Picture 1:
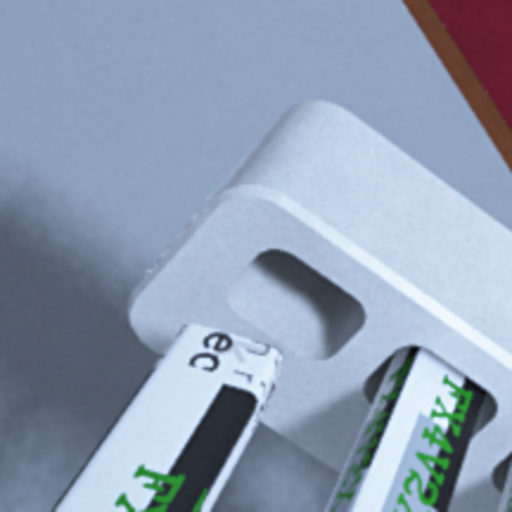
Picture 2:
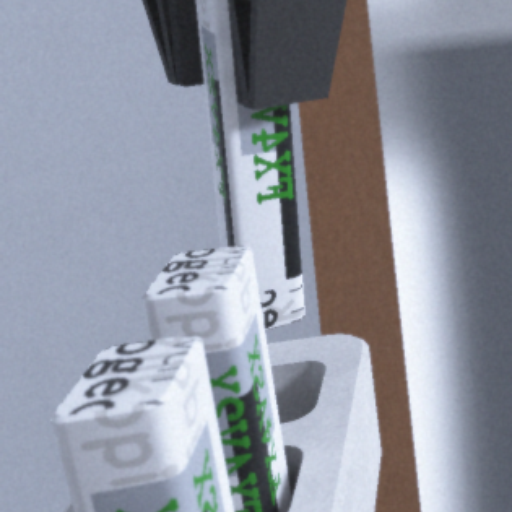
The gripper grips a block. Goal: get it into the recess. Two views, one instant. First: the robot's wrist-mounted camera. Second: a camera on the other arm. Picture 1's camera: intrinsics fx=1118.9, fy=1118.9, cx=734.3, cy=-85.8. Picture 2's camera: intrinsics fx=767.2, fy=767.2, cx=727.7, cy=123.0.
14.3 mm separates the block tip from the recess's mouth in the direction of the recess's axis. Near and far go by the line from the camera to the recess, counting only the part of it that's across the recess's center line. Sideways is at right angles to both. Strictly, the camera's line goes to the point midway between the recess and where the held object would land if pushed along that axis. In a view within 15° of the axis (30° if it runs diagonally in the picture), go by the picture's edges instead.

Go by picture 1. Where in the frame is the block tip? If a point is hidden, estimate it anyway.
(228, 361)
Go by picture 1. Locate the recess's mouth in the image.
(296, 306)
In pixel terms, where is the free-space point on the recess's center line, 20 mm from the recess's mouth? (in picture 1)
(236, 407)
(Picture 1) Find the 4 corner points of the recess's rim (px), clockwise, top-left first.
(271, 239), (377, 312), (319, 370), (215, 299)
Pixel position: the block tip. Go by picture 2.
(265, 312)
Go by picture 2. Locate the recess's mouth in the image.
(274, 393)
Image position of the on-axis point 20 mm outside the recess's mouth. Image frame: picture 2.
(258, 294)
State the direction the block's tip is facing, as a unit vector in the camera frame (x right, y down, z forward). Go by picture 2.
[-0.08, 0.96, 0.25]
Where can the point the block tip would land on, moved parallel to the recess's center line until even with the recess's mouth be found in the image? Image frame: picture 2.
(276, 381)
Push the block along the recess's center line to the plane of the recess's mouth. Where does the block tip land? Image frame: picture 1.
(272, 292)
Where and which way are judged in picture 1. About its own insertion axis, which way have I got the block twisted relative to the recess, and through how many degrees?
Counterclockwise, through 23 degrees.
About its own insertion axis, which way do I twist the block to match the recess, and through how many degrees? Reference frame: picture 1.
Clockwise, through 23 degrees.
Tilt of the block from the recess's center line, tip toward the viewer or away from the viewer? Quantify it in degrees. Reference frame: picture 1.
Away, 3°
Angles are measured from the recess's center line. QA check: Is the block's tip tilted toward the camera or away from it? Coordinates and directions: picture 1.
The tip is tilted 3° away from the camera.
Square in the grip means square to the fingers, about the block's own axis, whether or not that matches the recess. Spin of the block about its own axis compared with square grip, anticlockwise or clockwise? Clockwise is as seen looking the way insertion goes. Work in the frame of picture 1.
Clockwise
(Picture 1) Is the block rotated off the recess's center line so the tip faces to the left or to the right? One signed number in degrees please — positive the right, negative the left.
0
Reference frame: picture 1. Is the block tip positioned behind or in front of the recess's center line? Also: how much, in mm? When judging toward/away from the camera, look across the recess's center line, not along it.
0 mm
